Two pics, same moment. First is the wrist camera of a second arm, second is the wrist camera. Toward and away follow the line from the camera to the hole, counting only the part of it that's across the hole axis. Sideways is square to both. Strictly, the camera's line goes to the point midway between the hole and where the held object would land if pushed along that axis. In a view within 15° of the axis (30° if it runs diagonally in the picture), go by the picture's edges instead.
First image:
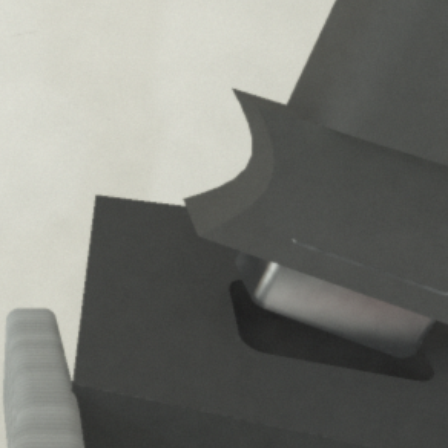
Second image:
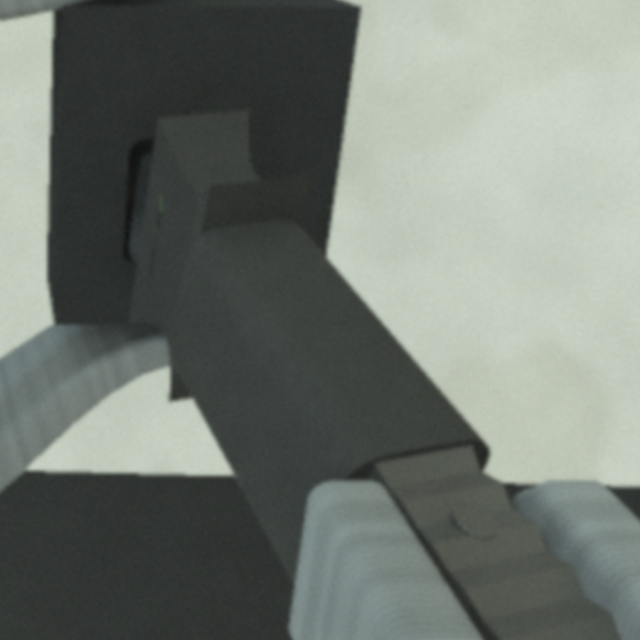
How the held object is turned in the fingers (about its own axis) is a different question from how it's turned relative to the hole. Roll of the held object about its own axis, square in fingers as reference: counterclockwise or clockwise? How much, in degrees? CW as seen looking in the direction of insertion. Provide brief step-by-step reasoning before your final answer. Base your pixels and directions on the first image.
Across its tip, its midline runs from (243, 283) to (387, 335)
Square in the fingers, that would run from (244, 284) to (386, 334)
So it's rolled about 1° clockwise
Answer: clockwise, 1°
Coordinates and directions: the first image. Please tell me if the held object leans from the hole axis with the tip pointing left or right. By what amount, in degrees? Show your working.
Tip at (314, 309)
30 mm back along its center line: (441, 77)
If it were straight, that would be at (389, 77)
The difference has a component of 50.9 px right
At about 12.25 px/mm, that's 50.9 / 12.25 = 4.2 mm
Its back end leans asin(4.2 / 30) = 8° that way, so its tip points left
Answer: left, 8°
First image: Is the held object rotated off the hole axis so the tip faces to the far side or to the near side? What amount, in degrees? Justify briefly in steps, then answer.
If it were straight, the held object would be seen about 54° from end-on
It's seen about 71° from end-on
Its back end leans 71 - 54 = 17° to the far side, so its tip points to the near side
Answer: near side, 17°
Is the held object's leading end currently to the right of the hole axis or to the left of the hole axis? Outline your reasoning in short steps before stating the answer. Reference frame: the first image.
Tip at (314, 309), hole at (321, 324)
Gap along the axis ≈ 3.1 mm
Pushed straight in, it lands at (307, 328)
Its miss has a component of 12.1 px left
Scale that way ≈ 9.85 px/mm
Offset = 12.1 / 9.85 = 1.2 mm
Answer: left
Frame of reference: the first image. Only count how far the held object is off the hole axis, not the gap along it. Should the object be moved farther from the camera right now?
Yes
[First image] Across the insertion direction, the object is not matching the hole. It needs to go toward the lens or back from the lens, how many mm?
Back from the lens, 1.7 mm.
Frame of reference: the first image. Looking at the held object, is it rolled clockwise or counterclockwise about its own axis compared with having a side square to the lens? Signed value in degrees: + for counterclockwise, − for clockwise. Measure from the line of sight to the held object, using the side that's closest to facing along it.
+27
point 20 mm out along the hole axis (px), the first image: (368, 188)
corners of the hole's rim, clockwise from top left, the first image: (226, 277), (394, 302), (442, 385), (242, 349)
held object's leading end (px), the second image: (168, 200)
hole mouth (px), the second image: (170, 204)
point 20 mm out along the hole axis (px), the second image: (201, 258)
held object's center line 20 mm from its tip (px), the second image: (227, 287)
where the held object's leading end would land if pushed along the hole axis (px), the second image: (164, 192)
